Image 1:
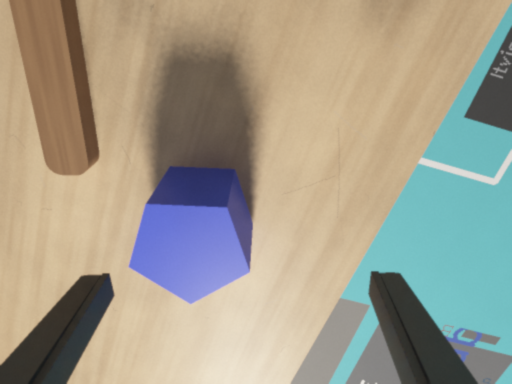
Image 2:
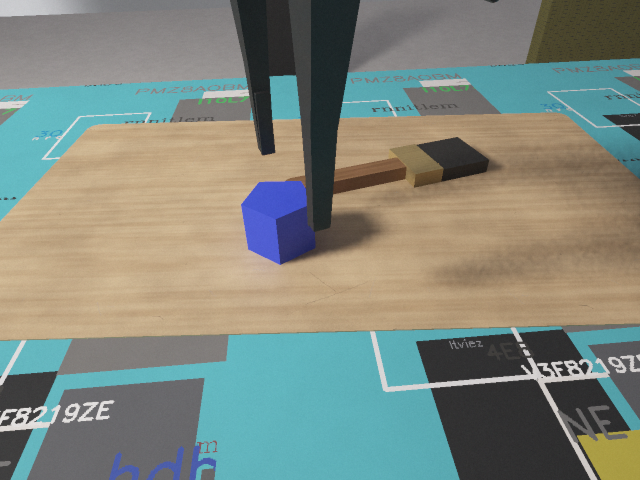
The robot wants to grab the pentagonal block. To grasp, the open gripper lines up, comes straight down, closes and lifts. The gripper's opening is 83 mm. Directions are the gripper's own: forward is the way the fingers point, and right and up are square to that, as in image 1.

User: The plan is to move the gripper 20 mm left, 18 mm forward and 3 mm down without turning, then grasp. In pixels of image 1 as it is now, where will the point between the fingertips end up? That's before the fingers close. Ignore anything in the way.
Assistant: [190, 258]

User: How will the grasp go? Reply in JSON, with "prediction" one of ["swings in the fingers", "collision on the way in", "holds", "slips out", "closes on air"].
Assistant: {"prediction": "closes on air"}

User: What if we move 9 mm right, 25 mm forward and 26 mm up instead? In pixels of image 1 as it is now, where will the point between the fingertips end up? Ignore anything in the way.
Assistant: [265, 178]

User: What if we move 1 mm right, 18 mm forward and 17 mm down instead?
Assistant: [248, 288]

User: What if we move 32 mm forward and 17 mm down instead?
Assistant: [246, 265]

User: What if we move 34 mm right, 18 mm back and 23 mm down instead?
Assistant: [351, 383]

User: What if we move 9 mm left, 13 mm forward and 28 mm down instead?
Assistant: [222, 321]

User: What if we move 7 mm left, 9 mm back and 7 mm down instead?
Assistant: [216, 318]

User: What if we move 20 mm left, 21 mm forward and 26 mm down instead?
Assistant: [197, 300]

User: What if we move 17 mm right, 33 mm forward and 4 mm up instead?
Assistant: [287, 220]
